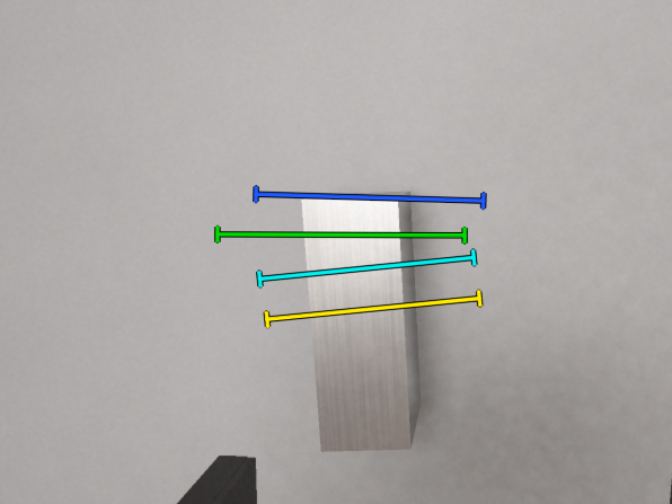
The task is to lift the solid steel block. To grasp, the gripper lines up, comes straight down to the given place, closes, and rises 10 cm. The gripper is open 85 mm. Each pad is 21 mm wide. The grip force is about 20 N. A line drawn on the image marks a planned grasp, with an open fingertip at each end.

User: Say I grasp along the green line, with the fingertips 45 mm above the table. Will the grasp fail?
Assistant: Yes
